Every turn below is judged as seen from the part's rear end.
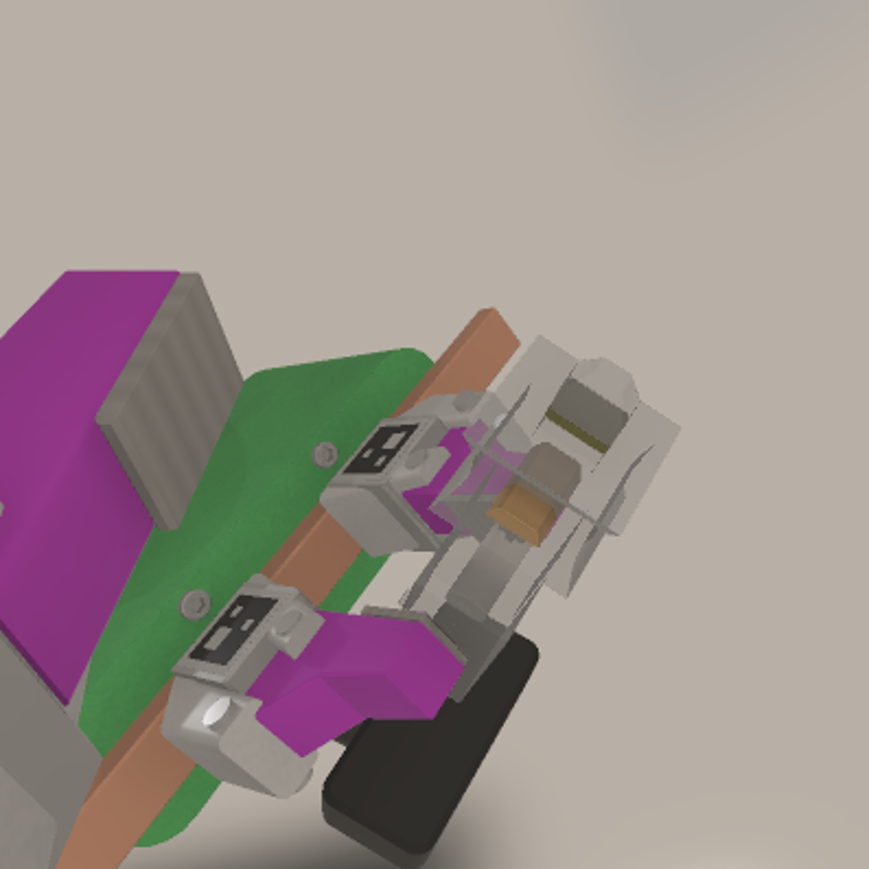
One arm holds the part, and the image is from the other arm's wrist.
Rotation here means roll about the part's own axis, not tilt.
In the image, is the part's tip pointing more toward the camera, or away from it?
toward
